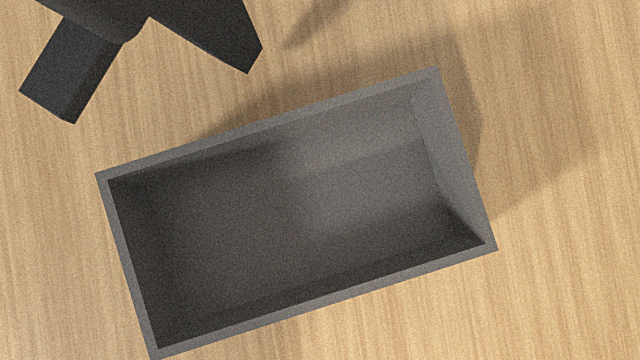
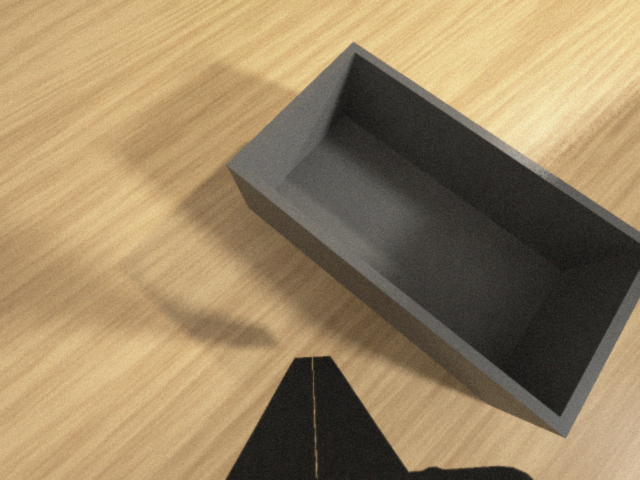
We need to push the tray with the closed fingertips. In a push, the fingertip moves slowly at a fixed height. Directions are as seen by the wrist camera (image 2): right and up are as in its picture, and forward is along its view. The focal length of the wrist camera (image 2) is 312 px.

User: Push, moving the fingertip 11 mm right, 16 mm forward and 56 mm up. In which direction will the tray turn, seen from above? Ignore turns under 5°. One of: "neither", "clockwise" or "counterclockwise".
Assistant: clockwise

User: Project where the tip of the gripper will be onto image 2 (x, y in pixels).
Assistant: (337, 225)

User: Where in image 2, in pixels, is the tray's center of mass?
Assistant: (416, 228)

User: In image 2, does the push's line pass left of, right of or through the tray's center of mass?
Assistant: Left of it

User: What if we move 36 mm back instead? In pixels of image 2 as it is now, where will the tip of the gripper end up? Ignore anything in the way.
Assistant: (309, 414)

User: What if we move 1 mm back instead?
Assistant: (312, 364)

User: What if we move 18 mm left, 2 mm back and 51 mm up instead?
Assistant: (267, 236)

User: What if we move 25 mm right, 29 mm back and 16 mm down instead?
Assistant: (393, 455)

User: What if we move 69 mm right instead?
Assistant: (485, 363)
